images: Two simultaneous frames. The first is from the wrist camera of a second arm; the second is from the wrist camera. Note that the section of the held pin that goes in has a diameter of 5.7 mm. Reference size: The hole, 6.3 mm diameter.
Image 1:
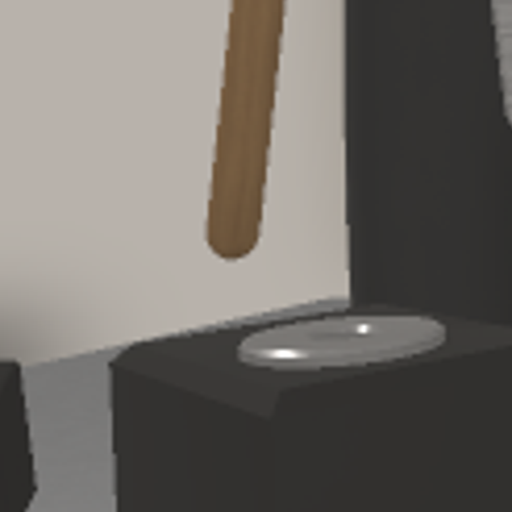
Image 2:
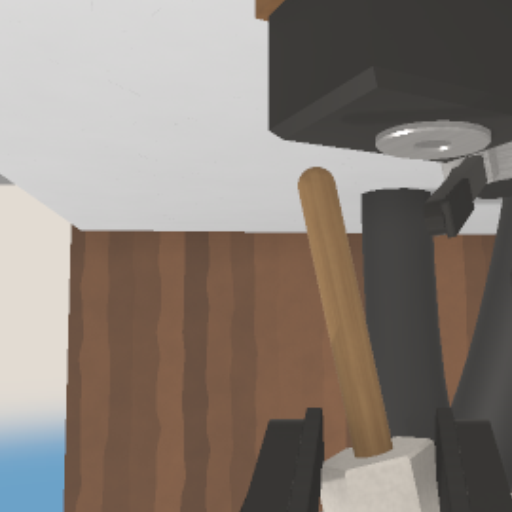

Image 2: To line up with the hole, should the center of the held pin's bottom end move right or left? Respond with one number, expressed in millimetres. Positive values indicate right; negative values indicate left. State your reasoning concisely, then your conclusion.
Tip at (312, 168), hole at (433, 146)
Gap along the axis ≈ 5.8 mm
Pushed straight in, it lands at (312, 130)
Its miss has a component of 120.0 px left
Scale that way ≈ 6.27 px/mm
Offset = 120.0 / 6.27 = 19.1 mm
Answer: +19.1
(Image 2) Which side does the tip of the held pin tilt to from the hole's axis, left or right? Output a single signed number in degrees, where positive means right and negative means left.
-11
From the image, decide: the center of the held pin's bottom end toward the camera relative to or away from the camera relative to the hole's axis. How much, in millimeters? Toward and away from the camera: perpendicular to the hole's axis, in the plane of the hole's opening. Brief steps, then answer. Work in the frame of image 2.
Image 2: tip at (312, 168), hole at (433, 146)
Image 1: tip at (230, 258), hole at (342, 332)
Let g be the gap along the axis, d the offset away from image 2's camera, and s the offset to the right in image 2
s ≈ -19.1 mm
In image 2 it looks 2.4 mm out along the axis: 0.97 g + 0.25 d + 0.02 s = 2.4
In image 1 it looks -11.4 mm across the axis (right is positive): -0.49 d + 0.87 s = -11.4
Solving: g = 5.6 mm, d = -10.6 mm
Answer: toward, 10.6 mm
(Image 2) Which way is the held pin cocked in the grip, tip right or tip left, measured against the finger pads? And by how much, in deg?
left, 12 degrees
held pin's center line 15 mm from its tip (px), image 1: (245, 118)
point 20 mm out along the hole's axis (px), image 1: (330, 121)
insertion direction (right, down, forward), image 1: [0.07, 1.00, -0.06]
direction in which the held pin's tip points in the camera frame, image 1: [-0.11, 0.99, 0.01]
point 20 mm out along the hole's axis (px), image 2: (437, 264)
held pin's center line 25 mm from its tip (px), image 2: (348, 331)
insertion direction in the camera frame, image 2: [-0.02, -0.99, 0.10]
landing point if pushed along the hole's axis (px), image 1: (233, 313)
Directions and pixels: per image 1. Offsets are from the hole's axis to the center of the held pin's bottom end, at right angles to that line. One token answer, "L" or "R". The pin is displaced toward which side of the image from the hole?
L
